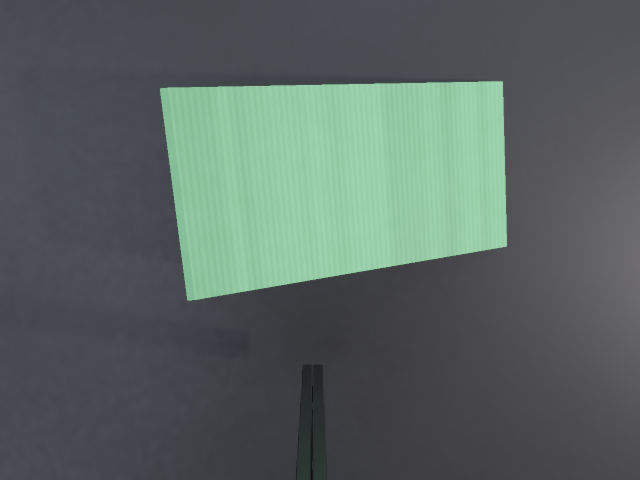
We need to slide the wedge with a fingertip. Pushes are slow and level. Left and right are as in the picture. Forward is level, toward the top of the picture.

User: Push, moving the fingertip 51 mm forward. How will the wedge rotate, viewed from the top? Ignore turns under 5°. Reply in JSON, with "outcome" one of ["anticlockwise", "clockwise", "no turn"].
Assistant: {"outcome": "no turn"}

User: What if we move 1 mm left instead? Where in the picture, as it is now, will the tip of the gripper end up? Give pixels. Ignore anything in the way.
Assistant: (308, 378)

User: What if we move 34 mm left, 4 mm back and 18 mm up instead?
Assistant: (191, 420)
